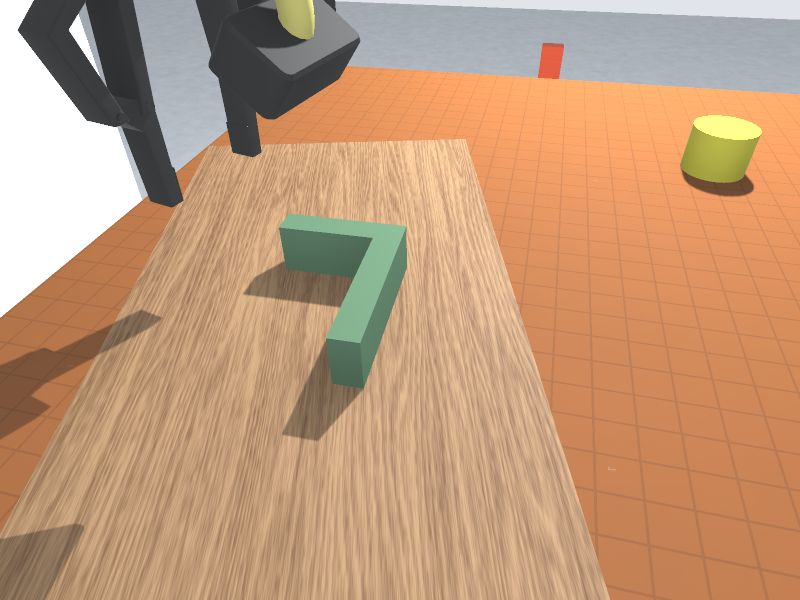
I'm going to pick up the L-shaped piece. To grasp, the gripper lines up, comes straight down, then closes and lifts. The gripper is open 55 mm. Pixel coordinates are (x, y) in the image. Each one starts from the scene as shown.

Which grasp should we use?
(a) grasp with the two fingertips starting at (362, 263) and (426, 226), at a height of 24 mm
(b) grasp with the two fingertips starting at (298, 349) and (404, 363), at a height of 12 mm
(b)

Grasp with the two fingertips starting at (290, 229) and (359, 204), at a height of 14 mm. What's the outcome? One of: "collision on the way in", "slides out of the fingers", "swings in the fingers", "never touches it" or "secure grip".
never touches it

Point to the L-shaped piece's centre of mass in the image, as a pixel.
(356, 277)

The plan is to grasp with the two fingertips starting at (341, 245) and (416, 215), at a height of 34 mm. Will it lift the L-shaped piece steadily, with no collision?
No.

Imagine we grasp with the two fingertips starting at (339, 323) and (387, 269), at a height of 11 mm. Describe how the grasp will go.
A finger hits the L-shaped piece on the way in.
